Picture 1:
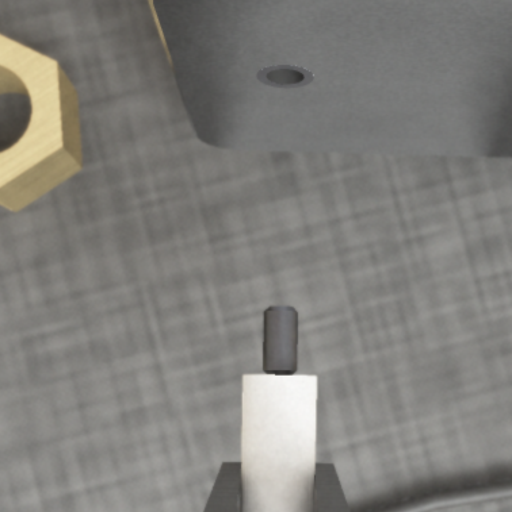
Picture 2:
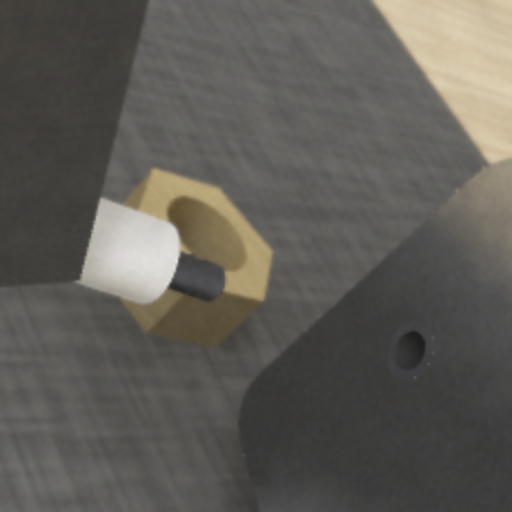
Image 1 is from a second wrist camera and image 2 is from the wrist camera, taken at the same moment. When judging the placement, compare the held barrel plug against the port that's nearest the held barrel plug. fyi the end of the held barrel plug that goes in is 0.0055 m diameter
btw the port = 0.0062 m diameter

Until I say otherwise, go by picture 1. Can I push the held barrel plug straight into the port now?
Yes. It's lined up and straight, so slide it straight in.
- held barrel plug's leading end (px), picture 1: (281, 306)
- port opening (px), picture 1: (285, 76)
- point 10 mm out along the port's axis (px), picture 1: (284, 137)
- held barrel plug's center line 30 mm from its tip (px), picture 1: (277, 496)
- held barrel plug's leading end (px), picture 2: (217, 284)
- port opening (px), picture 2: (410, 350)
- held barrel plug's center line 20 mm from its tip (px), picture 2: (98, 243)
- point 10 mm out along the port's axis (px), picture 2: (362, 334)
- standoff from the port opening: 37.6 mm
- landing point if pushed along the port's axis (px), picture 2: (409, 350)
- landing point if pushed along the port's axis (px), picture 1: (285, 76)
